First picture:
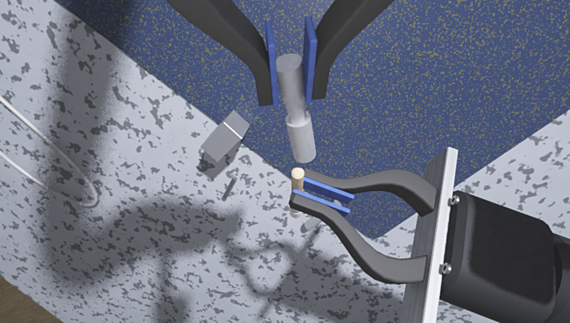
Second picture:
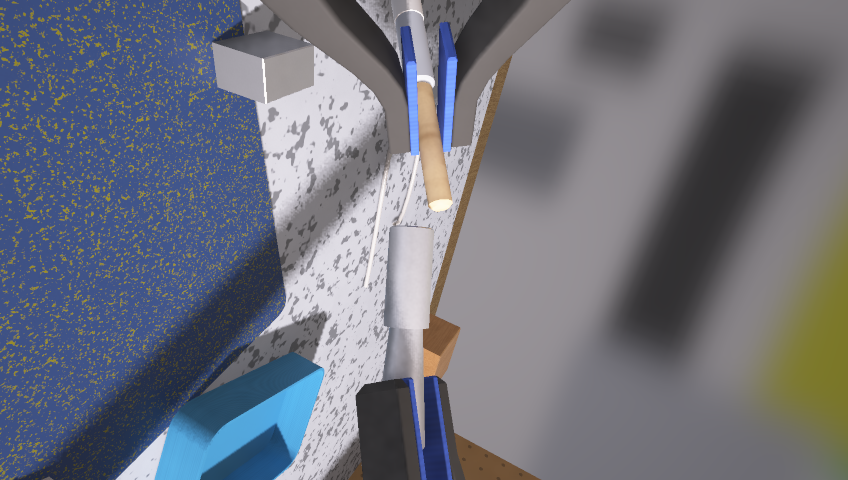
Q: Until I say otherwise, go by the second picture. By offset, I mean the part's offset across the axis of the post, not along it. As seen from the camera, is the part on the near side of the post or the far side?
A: near

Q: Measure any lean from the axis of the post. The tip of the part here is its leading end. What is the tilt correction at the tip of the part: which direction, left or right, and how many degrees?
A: Left, 12°

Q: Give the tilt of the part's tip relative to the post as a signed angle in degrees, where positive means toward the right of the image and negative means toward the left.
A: +12°

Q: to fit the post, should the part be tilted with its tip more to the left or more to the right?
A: left

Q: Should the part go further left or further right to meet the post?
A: right

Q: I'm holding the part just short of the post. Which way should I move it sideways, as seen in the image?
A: Right.

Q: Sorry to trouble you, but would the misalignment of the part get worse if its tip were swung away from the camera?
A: No
